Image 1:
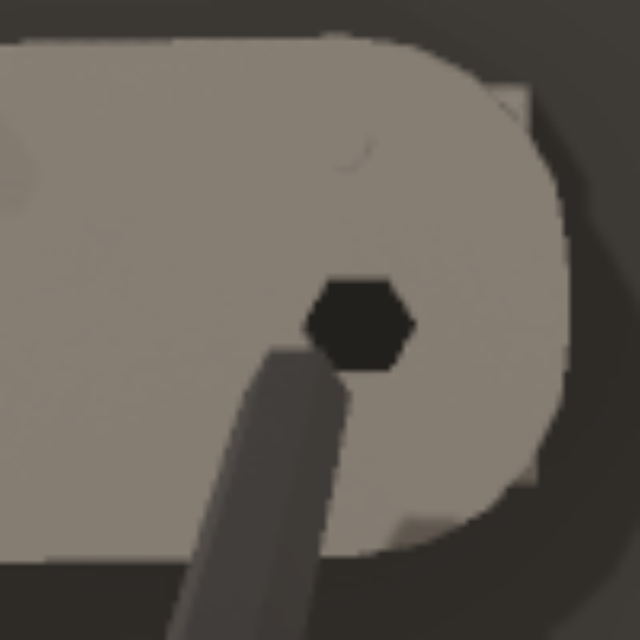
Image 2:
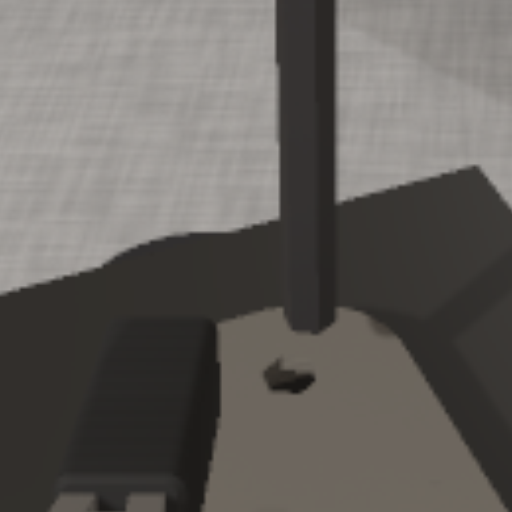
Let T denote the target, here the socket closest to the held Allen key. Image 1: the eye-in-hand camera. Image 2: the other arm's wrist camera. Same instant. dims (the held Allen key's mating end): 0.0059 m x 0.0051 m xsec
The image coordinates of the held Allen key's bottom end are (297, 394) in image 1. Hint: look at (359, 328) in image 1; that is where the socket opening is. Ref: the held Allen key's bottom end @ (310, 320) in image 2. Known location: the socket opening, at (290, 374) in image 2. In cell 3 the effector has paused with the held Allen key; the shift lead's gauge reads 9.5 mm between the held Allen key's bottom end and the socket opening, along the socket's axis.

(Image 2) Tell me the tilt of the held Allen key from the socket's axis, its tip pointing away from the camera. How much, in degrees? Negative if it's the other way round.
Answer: 0
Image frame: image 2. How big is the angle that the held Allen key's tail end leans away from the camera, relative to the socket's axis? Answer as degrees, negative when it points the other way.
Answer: 0
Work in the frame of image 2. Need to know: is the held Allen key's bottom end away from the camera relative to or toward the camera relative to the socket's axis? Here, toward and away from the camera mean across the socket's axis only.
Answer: Toward
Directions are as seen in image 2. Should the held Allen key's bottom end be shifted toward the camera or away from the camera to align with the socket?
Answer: Away
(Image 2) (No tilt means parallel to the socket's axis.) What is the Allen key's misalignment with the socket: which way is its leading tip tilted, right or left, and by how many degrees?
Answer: Left, 4 degrees
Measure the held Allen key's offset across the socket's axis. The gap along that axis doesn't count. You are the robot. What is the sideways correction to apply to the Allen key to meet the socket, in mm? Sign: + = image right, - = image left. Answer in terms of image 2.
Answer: -2.7 mm
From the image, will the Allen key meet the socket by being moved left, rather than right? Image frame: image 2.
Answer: Yes
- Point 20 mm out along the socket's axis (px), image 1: (344, 394)
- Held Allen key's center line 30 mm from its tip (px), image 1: (255, 557)
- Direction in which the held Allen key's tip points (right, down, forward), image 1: [0.01, -0.21, 0.98]
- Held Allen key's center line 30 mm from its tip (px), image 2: (306, 79)
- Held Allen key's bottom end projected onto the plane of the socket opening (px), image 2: (316, 386)
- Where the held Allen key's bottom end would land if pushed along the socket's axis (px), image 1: (306, 362)
